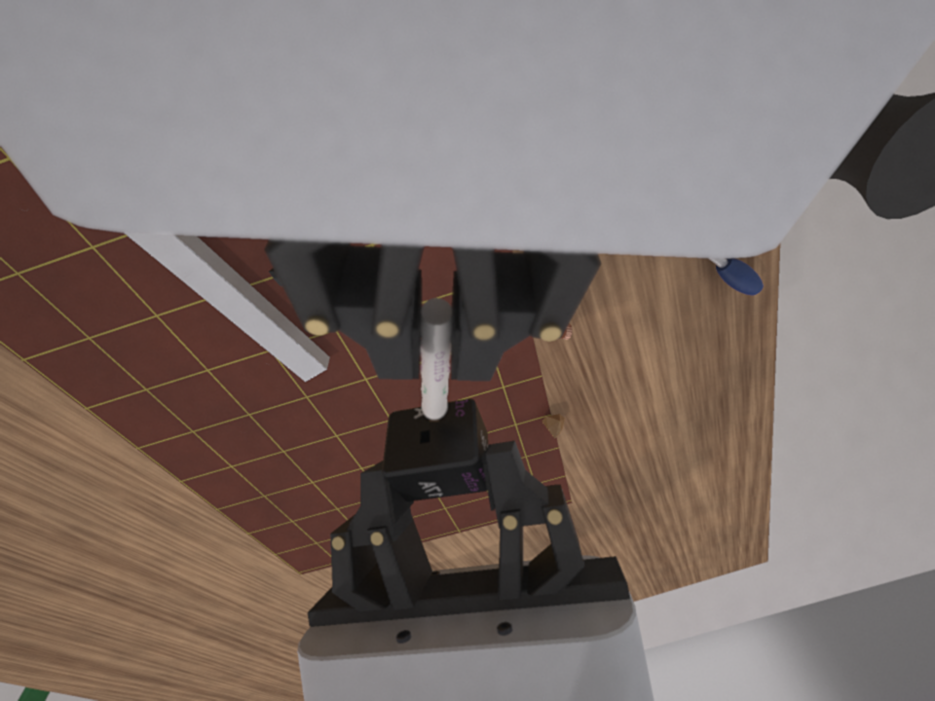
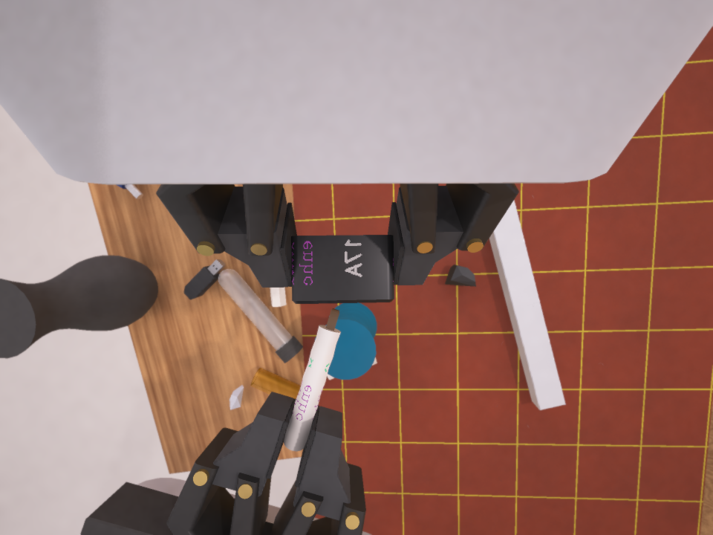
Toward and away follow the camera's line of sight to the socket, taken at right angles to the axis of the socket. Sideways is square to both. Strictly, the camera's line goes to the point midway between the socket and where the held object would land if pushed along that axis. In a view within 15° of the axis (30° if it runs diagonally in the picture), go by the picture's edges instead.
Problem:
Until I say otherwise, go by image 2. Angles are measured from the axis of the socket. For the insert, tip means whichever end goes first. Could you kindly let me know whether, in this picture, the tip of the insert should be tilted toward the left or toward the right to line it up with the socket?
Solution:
The tip should be tilted toward the left.
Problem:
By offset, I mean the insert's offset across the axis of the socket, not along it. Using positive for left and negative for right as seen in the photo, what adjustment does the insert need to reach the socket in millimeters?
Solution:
-4.6 mm
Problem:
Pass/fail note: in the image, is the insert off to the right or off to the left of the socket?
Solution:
Off to the left
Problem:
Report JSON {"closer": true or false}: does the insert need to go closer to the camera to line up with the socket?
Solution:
{"closer": true}
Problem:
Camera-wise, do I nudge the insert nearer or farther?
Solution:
nearer
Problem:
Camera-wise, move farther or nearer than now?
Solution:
Nearer
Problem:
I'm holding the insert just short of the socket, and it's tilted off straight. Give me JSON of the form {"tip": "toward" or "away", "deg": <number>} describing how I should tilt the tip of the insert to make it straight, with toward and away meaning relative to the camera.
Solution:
{"tip": "toward", "deg": 2}
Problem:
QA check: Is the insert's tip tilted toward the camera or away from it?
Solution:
The tip is tilted 2° away from the camera.
